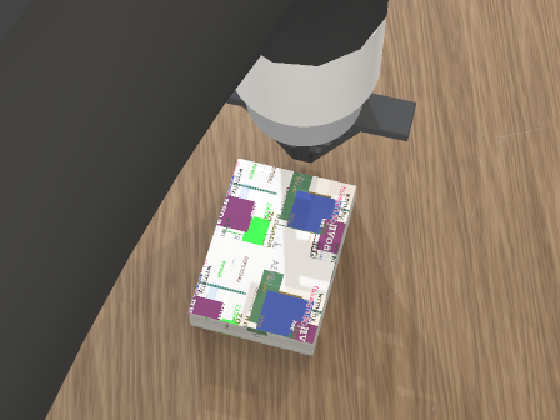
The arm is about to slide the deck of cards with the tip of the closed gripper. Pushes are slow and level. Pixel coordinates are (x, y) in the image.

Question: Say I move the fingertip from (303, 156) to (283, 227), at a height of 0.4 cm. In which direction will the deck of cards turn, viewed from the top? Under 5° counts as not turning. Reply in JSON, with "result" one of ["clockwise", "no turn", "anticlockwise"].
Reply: {"result": "no turn"}
